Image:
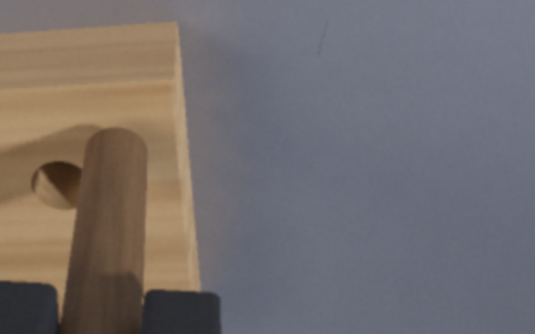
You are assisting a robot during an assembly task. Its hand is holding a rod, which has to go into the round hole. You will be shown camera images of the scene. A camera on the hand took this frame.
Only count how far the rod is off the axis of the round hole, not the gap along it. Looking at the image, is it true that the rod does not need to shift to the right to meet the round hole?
Yes
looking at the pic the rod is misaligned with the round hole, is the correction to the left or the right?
to the left
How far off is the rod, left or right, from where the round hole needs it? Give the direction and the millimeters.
8.9 mm right
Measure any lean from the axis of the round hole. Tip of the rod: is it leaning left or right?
Left.
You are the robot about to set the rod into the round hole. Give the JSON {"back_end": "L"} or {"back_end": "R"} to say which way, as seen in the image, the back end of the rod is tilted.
{"back_end": "R"}
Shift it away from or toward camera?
Away
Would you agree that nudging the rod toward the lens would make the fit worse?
Yes
